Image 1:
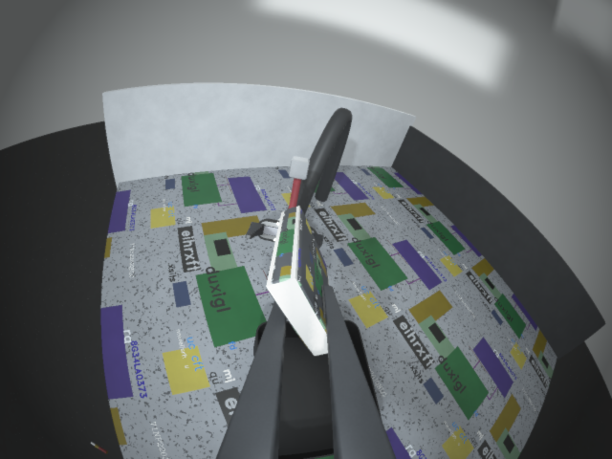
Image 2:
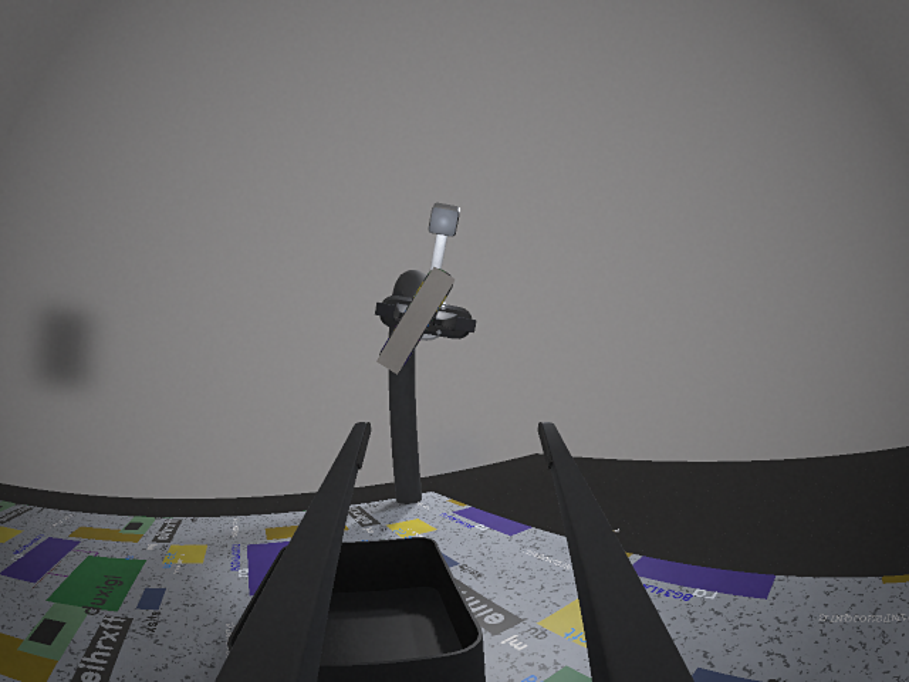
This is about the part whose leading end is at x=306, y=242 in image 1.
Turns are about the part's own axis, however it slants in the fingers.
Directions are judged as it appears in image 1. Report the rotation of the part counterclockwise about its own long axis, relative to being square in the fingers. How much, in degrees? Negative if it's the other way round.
21.3

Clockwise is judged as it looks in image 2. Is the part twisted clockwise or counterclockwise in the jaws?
Clockwise

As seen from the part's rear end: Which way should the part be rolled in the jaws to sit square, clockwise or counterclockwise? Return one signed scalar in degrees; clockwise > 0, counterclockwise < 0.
21.3

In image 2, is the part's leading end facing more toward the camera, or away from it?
Toward
